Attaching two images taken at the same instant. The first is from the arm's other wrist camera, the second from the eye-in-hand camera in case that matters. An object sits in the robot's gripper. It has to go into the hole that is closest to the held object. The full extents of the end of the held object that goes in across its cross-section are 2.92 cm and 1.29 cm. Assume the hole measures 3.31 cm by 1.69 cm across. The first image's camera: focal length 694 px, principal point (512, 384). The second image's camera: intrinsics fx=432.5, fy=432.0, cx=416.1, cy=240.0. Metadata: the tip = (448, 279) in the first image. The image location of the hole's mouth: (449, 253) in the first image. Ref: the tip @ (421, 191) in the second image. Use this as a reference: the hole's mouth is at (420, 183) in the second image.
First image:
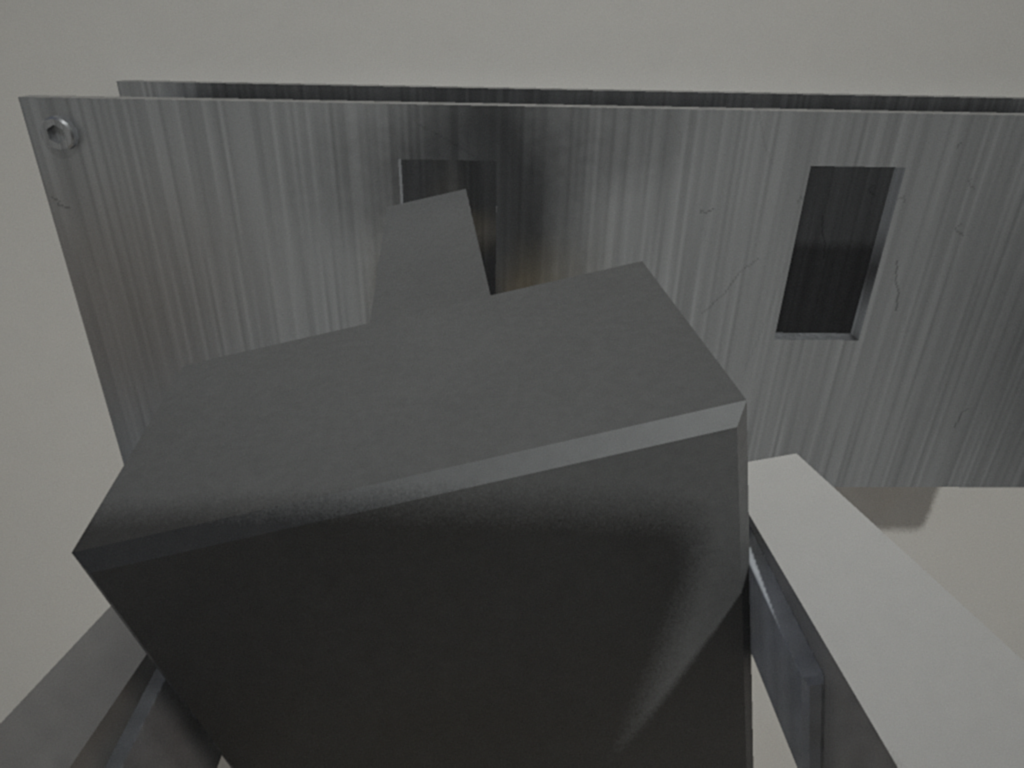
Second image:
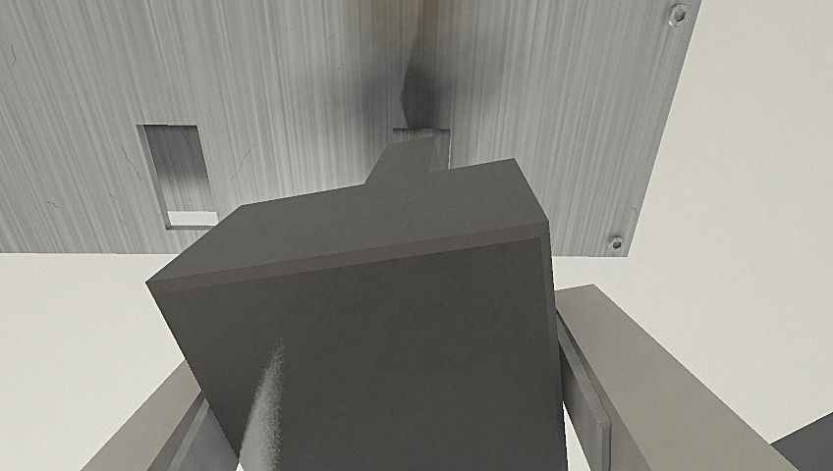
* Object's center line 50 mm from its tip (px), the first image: (462, 452)
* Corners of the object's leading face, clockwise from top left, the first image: (393, 209), (461, 193), (496, 341), (435, 355)
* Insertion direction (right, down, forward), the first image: [-0.02, -0.46, 0.89]
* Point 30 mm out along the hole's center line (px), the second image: (424, 227)
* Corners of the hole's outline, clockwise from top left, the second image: (392, 128), (451, 128), (445, 232), (393, 231)
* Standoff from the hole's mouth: 10 mm
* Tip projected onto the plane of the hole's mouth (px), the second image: (420, 178)
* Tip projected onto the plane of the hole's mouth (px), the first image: (451, 261)

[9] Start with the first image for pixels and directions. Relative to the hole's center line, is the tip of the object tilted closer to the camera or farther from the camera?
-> Closer

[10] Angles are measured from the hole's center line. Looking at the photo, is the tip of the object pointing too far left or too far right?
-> It's pointing too far left.

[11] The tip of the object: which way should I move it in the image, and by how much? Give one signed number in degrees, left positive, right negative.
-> -6°

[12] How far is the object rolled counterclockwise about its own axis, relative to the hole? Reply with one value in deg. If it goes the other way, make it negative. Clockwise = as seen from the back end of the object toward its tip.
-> 12

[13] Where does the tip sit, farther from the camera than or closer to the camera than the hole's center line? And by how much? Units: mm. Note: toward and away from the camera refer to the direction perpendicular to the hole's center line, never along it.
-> Farther, 1 mm

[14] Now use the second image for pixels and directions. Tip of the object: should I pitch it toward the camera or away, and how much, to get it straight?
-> Toward, 4°

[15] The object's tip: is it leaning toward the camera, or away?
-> away

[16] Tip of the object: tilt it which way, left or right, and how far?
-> 5° to the left
